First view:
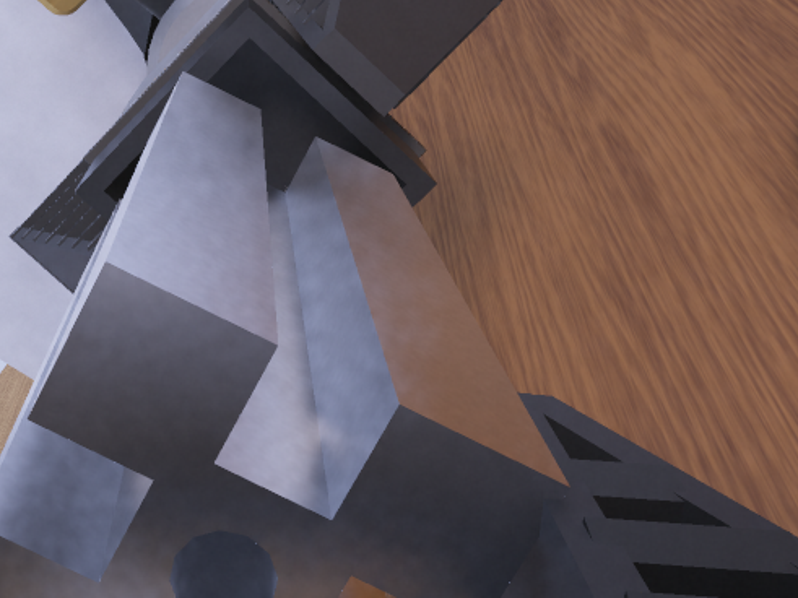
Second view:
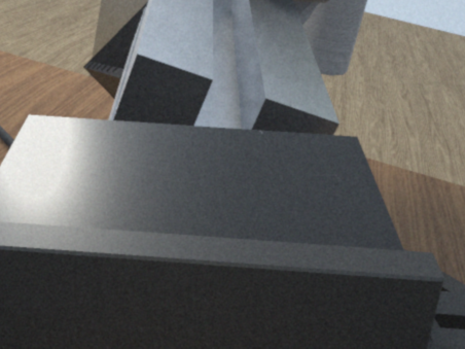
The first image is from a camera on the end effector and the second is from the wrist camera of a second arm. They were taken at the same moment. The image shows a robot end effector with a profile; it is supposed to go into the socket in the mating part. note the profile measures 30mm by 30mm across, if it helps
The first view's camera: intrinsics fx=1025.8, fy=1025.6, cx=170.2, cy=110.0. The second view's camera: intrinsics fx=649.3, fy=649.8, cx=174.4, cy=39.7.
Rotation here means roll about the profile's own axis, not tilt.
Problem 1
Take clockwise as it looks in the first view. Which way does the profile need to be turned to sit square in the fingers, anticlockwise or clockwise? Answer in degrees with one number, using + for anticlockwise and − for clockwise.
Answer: 24
